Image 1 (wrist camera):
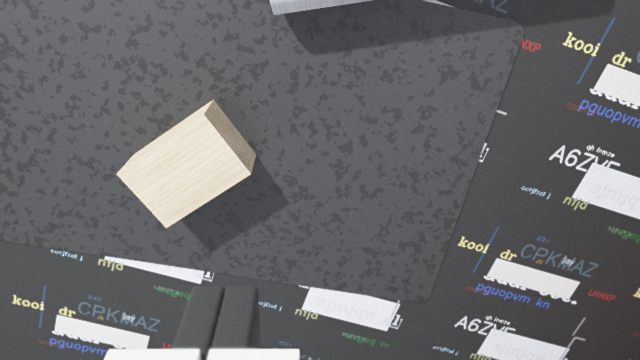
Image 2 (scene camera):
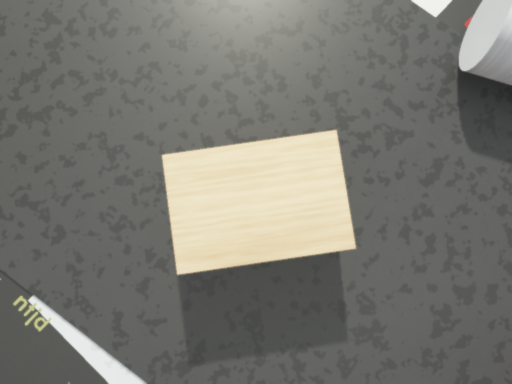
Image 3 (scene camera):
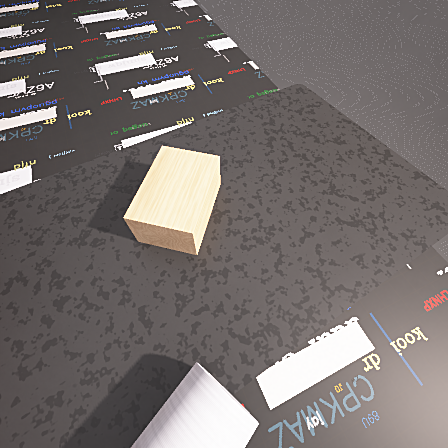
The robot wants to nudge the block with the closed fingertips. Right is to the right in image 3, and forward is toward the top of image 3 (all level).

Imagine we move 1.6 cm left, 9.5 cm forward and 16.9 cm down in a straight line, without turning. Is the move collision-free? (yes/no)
yes
